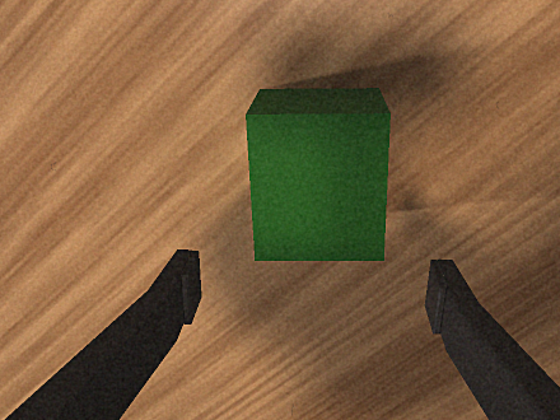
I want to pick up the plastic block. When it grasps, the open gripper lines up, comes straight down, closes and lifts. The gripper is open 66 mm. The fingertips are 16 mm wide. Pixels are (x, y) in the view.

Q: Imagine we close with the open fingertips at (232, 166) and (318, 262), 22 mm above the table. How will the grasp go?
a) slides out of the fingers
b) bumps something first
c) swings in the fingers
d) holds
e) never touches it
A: a
